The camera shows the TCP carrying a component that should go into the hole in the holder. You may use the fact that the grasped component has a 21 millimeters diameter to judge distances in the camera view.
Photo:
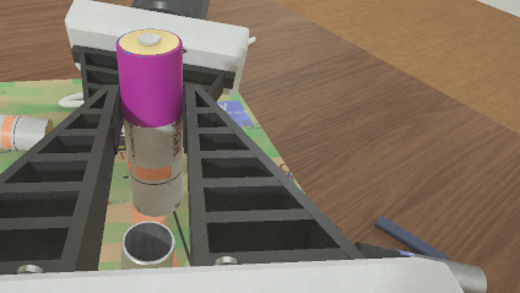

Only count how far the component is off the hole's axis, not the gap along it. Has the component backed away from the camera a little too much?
No

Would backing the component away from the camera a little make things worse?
No

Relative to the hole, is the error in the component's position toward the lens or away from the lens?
Toward the lens

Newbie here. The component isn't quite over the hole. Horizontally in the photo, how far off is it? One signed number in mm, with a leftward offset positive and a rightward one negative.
-2.1 mm

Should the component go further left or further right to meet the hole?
left

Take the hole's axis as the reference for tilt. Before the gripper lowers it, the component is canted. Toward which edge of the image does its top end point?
Left

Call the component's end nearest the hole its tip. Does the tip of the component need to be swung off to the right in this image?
No.

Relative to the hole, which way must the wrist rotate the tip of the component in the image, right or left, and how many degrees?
Left, 5.7 degrees
